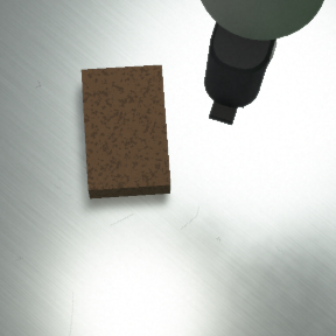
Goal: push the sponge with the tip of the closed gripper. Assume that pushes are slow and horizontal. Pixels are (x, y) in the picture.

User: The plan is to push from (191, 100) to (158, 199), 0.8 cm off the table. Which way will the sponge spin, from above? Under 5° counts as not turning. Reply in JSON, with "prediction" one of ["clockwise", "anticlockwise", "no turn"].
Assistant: {"prediction": "clockwise"}
